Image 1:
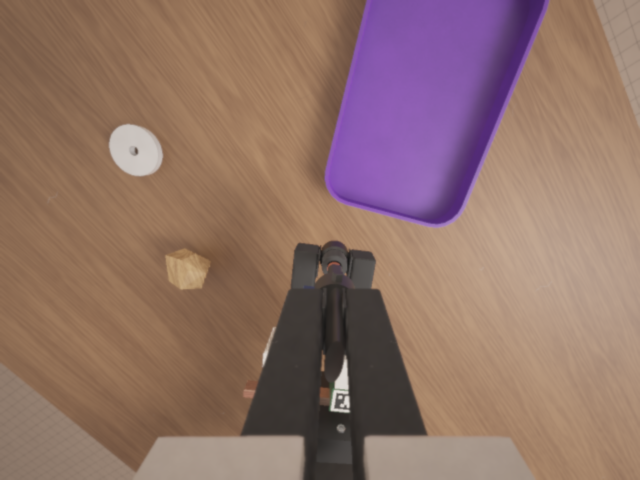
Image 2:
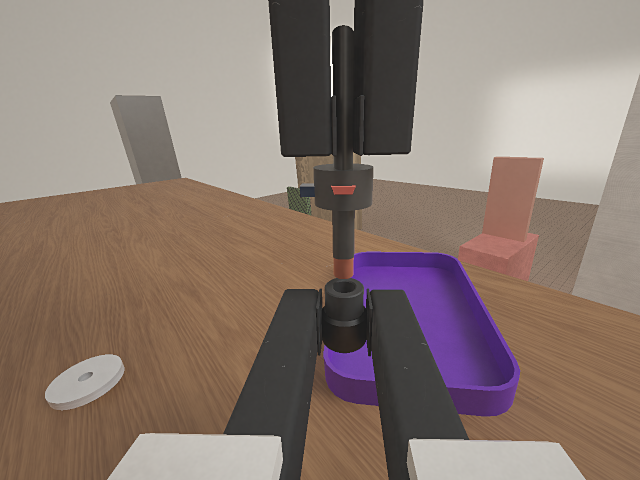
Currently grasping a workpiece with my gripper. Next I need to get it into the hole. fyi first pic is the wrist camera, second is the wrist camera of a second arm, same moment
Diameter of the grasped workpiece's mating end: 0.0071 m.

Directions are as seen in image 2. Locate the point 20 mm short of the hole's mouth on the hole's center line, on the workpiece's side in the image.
[344, 233]
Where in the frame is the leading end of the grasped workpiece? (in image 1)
[334, 268]
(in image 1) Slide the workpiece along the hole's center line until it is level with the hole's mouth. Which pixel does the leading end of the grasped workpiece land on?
[334, 265]
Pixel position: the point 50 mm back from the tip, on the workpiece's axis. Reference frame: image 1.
[334, 322]
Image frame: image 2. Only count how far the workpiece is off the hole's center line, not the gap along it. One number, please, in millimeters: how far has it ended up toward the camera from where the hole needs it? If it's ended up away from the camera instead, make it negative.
-1 mm
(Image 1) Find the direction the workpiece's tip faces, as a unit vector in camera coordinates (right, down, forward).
[0.00, -0.32, 0.95]
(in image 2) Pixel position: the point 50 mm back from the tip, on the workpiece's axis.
[343, 121]
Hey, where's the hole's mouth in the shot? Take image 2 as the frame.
[344, 286]
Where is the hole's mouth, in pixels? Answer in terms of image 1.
[334, 267]
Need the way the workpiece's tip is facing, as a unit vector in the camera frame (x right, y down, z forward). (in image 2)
[0.01, 0.92, 0.39]
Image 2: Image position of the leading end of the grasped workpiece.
[343, 274]
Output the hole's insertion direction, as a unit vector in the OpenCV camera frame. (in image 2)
[0.01, 0.92, 0.39]
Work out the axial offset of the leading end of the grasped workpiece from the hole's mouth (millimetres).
4 mm
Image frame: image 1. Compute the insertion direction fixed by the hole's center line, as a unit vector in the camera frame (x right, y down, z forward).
[0.00, -0.32, 0.95]
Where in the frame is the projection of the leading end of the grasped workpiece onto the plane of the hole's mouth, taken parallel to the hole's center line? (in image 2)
[343, 284]
